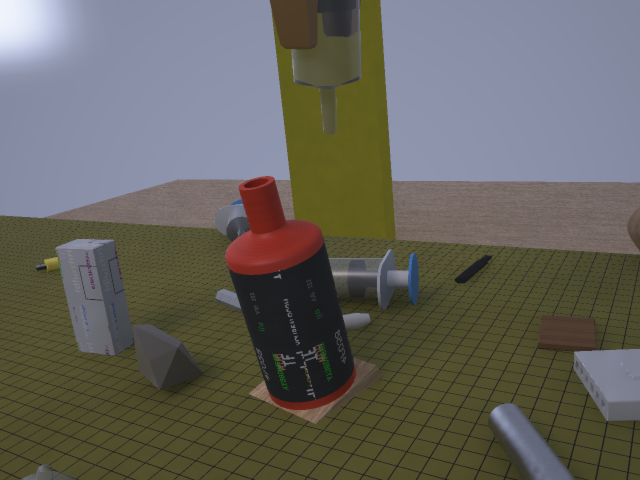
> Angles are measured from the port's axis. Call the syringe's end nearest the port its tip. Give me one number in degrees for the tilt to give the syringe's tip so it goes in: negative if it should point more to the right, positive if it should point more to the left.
-9°

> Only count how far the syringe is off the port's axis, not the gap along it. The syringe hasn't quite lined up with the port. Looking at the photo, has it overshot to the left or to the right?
It has overshot to the right.

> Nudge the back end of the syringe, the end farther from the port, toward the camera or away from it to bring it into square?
Away from it

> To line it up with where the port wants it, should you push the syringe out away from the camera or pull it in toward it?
Pull in

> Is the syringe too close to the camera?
No.
